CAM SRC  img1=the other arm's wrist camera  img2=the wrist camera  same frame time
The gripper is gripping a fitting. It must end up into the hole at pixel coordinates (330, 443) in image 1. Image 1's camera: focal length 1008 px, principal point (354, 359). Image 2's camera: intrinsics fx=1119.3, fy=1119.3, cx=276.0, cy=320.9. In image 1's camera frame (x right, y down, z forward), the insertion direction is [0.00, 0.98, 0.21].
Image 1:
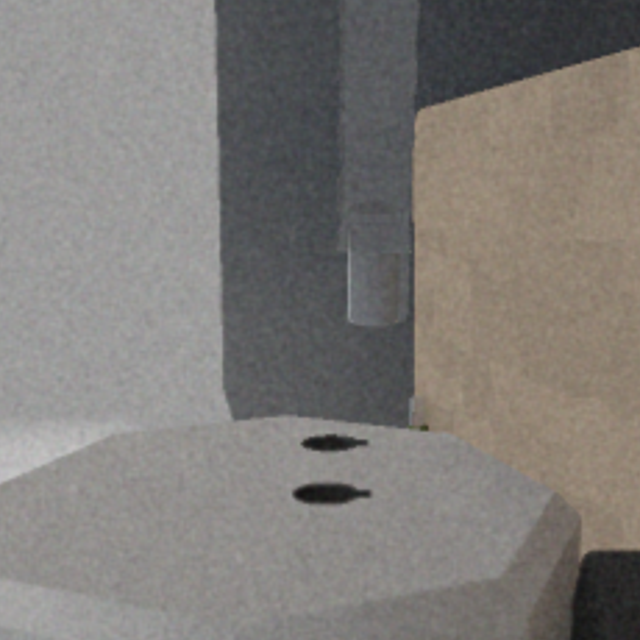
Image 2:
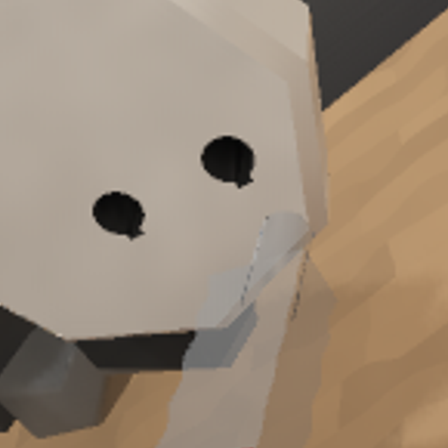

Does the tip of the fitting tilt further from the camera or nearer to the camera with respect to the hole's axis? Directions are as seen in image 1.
Further
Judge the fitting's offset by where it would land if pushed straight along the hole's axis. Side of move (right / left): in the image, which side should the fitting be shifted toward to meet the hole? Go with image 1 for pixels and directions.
Left
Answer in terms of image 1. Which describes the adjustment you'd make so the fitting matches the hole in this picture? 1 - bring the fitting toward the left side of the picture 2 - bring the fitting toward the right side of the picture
1
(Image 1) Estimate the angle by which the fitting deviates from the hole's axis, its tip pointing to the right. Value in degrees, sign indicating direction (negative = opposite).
-1
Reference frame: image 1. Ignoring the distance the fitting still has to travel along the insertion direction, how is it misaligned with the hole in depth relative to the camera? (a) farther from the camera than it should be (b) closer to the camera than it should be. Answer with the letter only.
a
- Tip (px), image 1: (373, 318)
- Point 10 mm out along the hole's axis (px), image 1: (329, 346)
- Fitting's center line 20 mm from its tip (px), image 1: (377, 123)
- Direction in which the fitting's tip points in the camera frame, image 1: [-0.01, 0.93, 0.38]
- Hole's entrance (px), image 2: (228, 159)
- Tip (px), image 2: (287, 230)
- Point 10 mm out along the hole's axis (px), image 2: (221, 210)
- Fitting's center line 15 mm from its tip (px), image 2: (261, 334)
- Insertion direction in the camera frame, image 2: [0.03, -0.65, 0.76]
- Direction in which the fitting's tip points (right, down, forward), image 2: [0.17, -0.71, 0.68]
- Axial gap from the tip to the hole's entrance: 11.8 mm
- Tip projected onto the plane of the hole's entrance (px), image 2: (290, 168)
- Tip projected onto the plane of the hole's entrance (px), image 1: (372, 428)
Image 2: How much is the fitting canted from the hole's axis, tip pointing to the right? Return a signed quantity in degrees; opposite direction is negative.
8
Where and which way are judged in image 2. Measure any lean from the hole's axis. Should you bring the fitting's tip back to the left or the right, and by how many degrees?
The left, 8°
